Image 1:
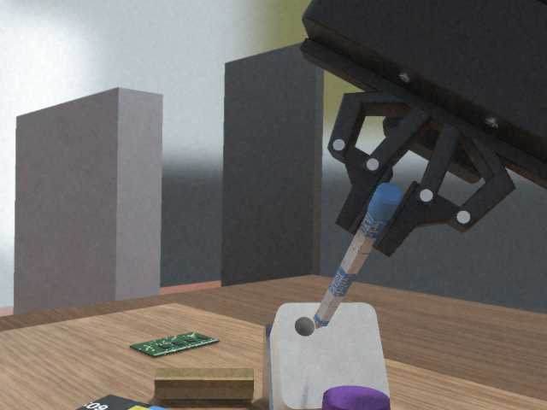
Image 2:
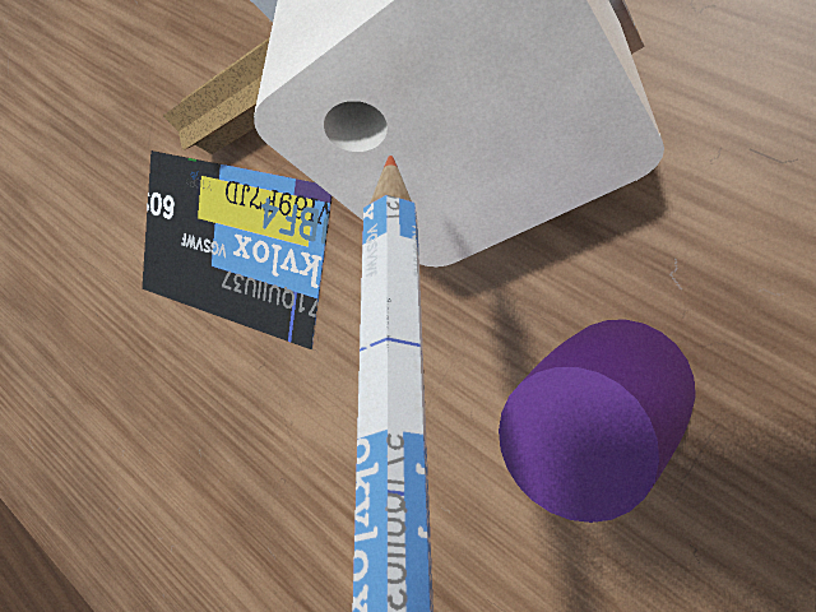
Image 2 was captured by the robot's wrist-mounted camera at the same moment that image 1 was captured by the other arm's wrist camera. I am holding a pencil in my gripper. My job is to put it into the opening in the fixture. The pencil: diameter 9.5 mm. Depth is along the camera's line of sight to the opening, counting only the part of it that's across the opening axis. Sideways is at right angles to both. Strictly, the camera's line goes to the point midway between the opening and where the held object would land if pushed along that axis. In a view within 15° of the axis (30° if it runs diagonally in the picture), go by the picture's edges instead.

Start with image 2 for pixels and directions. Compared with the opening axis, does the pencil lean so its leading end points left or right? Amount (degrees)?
1 deg left
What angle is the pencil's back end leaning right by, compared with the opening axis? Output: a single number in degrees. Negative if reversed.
1
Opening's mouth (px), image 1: [304, 326]
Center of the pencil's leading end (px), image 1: [316, 328]
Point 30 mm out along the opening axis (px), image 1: [313, 305]
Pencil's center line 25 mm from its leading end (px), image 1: [326, 310]
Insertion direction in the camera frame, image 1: [-0.11, 0.56, 0.82]
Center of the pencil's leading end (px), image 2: [390, 157]
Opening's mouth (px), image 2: [355, 127]
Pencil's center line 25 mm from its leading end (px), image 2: [391, 270]
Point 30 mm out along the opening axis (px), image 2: [348, 256]
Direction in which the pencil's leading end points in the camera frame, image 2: [-0.02, -0.82, 0.57]
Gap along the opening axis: 8 mm
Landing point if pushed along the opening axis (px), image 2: [390, 127]
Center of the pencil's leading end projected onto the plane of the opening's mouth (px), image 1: [314, 333]
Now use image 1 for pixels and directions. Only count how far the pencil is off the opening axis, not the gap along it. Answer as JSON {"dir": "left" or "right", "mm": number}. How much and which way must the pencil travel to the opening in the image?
{"dir": "left", "mm": 6}
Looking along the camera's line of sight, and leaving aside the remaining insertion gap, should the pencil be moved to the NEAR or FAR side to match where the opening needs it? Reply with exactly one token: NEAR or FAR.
FAR
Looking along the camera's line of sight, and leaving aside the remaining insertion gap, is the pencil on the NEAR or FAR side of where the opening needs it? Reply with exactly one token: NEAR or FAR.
NEAR
